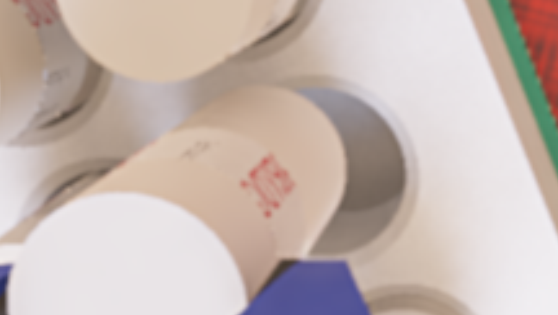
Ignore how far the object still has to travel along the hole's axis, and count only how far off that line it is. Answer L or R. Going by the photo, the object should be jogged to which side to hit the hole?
R
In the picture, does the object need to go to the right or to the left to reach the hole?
It needs to go to the right.
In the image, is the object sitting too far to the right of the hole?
No
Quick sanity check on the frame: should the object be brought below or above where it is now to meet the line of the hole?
Below
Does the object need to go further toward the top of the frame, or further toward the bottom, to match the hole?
Further toward the bottom
